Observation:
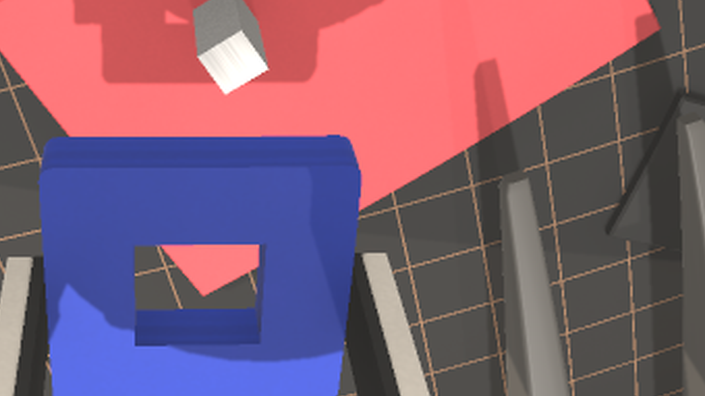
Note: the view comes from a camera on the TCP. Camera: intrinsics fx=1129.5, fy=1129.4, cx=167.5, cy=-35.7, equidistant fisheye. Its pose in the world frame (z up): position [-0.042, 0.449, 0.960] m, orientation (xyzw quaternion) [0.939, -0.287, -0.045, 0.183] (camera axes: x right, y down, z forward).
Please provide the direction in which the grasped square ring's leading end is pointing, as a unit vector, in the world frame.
[0.00, -0.01, -1.00]
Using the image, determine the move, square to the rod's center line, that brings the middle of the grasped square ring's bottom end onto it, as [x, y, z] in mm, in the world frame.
[9.2, -0.2, 0.0]
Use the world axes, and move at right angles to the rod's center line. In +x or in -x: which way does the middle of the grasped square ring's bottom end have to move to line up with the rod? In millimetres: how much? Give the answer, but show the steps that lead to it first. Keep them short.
Move right ≈ 8.3 mm, along [0.89, -0.45, 0.00]
Move away from the camera ≈ -4.0 mm, along [-0.45, -0.89, 0.00]
x: 8.3 × 0.89 + -4.0 × -0.45 = 9.2 mm
Answer: 9.2 mm +x
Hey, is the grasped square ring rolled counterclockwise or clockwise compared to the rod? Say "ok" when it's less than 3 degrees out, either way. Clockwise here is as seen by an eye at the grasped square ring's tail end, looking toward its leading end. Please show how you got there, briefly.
Across its leading end, its midline runs from (50, 261) to (341, 258)
Matched to the rod, that would run from (78, 324) to (322, 191)
So it's rolled about 34° clockwise
Answer: clockwise
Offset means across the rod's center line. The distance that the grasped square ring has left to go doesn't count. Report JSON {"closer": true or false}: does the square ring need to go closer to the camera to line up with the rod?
{"closer": true}
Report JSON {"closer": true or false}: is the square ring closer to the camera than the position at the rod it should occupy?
{"closer": false}
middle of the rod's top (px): (233, 62)
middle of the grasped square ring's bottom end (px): (196, 261)
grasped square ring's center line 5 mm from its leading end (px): (198, 285)
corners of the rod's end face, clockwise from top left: (197, 57), (241, 30), (268, 68), (225, 94)
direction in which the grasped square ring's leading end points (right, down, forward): [-0.02, -0.36, 0.93]
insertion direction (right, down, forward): [-0.02, -0.37, 0.93]
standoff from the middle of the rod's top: 45.7 mm
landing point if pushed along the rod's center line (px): (184, 91)
